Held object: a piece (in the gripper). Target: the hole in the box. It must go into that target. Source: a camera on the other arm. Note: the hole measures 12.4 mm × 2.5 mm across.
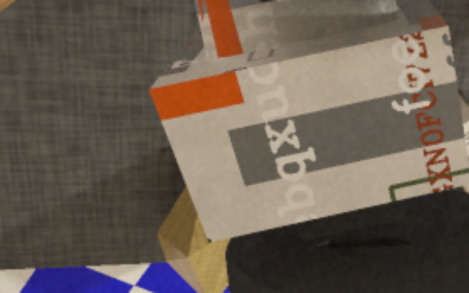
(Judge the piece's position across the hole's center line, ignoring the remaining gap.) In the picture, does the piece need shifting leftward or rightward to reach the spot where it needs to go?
It needs shifting rightward.
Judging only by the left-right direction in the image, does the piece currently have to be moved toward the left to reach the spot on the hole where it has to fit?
No
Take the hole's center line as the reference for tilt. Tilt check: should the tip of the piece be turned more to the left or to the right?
left
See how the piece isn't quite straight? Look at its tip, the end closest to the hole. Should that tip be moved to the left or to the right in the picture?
Left
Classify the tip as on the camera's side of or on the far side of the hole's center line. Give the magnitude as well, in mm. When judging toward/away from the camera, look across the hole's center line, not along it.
Camera's side, 3.2 mm
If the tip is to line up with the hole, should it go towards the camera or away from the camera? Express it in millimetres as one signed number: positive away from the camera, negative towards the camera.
+3.2
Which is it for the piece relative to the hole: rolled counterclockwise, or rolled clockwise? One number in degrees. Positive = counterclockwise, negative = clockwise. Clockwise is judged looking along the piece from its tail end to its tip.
+2
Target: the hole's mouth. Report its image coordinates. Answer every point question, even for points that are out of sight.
[362, 242]
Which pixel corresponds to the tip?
[354, 226]
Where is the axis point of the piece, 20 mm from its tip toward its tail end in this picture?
[307, 45]
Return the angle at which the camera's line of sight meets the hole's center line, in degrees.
67 degrees
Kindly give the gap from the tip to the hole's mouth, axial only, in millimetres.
3.3 mm
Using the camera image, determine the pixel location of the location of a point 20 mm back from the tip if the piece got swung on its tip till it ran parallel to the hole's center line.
[344, 41]
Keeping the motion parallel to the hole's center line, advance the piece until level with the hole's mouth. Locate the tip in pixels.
[355, 253]
